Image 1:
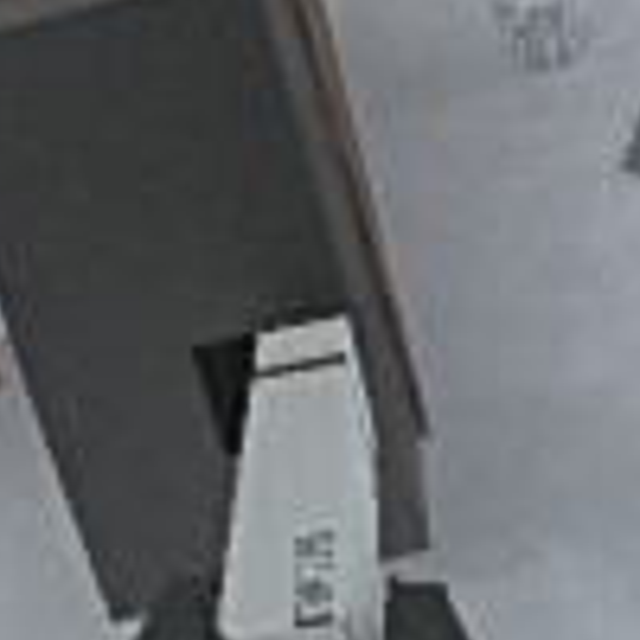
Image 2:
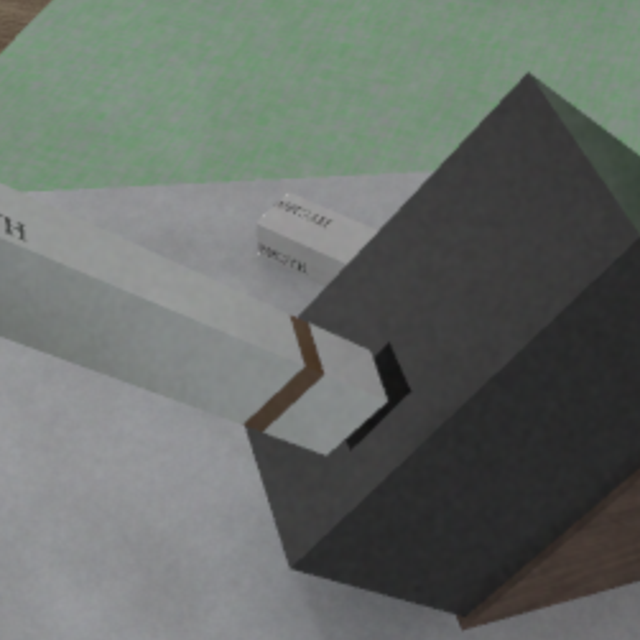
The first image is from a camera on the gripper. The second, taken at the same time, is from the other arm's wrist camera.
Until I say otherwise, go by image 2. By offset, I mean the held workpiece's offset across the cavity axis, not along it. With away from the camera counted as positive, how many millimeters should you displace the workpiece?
10.9 mm
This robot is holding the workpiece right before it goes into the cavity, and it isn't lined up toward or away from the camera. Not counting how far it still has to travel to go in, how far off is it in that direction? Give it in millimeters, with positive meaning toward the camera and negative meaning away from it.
+10.9 mm
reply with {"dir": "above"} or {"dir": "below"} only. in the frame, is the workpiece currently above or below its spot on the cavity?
{"dir": "below"}
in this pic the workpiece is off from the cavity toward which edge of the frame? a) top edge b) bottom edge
b
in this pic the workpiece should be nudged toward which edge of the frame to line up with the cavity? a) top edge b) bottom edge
a
